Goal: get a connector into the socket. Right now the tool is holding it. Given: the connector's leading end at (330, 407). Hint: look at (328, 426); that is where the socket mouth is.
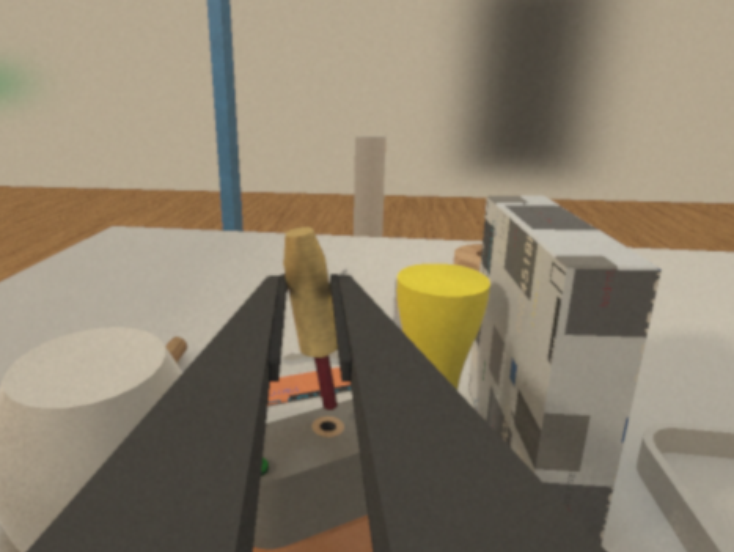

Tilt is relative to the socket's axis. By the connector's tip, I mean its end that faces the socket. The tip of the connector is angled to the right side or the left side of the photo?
It is angled to the right side.

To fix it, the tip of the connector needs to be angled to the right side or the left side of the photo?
It needs to be angled to the left side.

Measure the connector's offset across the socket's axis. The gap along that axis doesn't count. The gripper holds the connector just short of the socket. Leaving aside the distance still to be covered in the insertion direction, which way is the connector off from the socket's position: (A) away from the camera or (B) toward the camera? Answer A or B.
A

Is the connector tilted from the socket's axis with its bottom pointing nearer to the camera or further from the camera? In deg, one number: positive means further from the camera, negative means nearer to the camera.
1

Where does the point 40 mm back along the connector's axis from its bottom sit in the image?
(304, 264)

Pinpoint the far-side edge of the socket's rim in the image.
(328, 420)

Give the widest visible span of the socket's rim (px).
17 px

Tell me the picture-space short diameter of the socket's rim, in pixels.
11 px

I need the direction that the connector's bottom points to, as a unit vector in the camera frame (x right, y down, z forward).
[0.18, 0.93, 0.31]

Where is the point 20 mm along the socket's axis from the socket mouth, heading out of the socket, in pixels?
(327, 358)

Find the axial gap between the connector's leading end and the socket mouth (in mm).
5 mm

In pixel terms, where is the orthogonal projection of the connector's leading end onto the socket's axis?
(328, 410)

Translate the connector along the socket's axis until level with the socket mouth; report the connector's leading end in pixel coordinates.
(330, 423)
